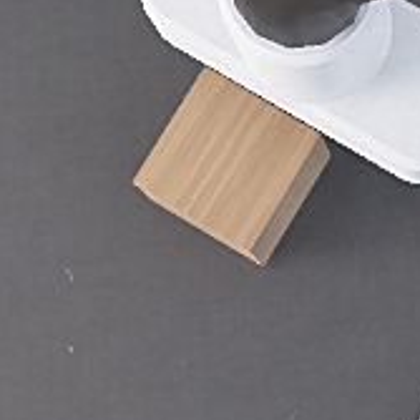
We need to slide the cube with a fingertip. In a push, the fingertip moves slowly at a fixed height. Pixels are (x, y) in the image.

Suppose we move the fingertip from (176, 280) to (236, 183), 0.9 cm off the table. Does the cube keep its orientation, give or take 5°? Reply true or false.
true
